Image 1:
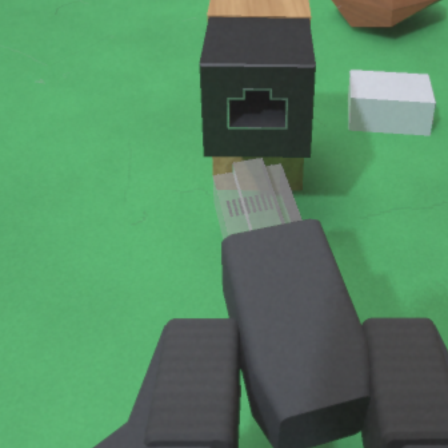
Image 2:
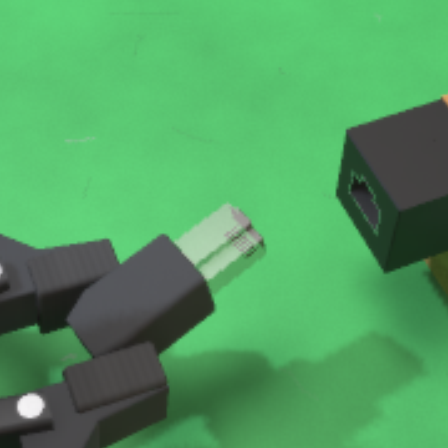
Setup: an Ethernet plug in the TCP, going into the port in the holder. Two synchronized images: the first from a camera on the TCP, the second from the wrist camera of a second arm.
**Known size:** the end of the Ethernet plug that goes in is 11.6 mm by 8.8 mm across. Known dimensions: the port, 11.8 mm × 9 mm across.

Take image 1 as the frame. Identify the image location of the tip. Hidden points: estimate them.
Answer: (246, 182)
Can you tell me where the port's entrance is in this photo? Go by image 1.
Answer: (257, 113)
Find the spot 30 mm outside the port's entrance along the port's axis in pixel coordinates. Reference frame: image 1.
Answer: (254, 208)
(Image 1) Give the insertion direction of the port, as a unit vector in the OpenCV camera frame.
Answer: [-0.02, -0.49, 0.87]
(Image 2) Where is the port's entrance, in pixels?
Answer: (364, 202)
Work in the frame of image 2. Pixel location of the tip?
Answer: (247, 227)
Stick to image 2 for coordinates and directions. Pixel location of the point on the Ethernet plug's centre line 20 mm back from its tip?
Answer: (171, 286)
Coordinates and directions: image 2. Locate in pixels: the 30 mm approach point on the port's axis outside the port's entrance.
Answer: (236, 245)
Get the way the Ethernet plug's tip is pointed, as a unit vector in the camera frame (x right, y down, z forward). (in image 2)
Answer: [0.78, -0.56, 0.26]
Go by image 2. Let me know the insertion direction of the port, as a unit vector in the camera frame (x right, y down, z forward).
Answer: [0.93, -0.28, 0.25]
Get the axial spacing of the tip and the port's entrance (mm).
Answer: 27.0
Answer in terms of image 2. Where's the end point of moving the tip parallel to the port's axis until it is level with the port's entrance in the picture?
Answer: (363, 188)
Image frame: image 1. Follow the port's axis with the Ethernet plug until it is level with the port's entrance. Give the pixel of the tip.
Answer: (250, 100)
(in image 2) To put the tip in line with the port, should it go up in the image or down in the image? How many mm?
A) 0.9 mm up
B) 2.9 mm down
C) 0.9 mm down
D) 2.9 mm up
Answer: B
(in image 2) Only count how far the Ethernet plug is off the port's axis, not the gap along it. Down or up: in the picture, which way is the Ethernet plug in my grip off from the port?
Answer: up
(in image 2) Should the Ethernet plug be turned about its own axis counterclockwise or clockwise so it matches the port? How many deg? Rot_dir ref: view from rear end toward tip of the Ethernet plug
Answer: 0 degrees
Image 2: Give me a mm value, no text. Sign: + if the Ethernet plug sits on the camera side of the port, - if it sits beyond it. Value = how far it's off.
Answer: 1.9
